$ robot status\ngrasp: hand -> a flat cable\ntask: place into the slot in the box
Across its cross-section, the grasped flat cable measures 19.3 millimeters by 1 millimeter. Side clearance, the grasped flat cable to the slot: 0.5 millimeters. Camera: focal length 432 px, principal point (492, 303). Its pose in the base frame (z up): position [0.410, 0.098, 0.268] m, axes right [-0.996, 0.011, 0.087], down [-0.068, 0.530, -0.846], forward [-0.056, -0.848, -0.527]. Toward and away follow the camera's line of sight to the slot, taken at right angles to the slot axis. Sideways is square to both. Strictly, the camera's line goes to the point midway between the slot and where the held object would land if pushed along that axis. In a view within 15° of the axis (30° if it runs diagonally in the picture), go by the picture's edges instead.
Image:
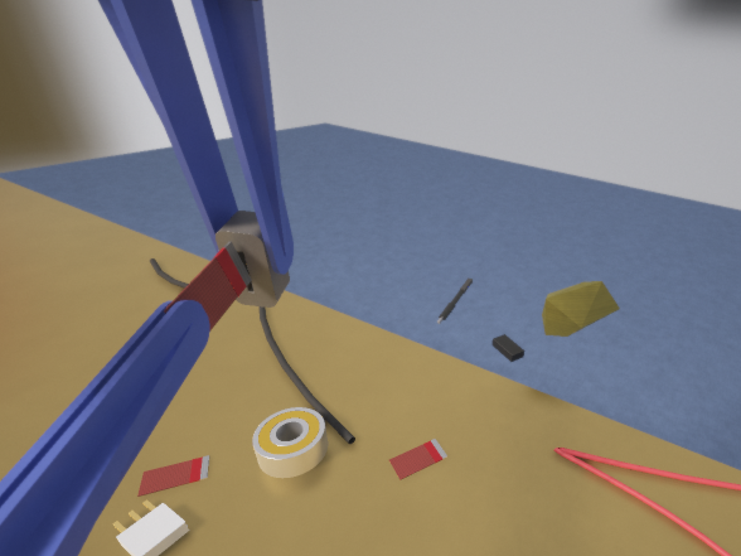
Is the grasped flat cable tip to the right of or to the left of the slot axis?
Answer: left
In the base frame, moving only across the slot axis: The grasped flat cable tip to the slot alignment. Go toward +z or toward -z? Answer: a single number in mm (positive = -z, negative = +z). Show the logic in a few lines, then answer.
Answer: Move to the right ≈ 3.9 mm, along [-0.77, -0.09, -0.63]
Move away from the viewer ≈ 4.8 mm, along [0.64, -0.11, -0.76]
z: 3.9 × -0.63 + 4.8 × -0.76 = -6.1 mm
So: +6.1
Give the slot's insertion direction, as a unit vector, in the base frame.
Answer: [0.00, -0.99, 0.15]
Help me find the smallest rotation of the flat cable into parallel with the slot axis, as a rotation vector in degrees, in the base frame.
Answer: [4, 1, 6]
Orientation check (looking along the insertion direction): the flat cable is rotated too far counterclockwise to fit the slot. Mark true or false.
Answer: True
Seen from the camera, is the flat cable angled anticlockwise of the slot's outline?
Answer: Yes
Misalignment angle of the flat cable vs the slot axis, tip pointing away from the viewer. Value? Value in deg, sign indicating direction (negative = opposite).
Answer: -7
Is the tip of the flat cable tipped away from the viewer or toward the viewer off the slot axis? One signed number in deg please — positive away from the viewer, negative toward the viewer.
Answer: -7
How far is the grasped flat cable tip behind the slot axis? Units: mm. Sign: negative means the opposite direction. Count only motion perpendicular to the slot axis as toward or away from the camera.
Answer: -4.8
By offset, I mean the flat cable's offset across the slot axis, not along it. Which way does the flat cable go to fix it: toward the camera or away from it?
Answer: Away from the camera, 4.8 mm.
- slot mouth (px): (245, 272)
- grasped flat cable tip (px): (240, 261)
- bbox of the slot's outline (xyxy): [237, 251, 253, 292]
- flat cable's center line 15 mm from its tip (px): (218, 286)
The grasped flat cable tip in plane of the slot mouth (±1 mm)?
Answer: yes
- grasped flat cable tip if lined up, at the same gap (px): (245, 274)
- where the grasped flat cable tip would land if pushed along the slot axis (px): (241, 260)
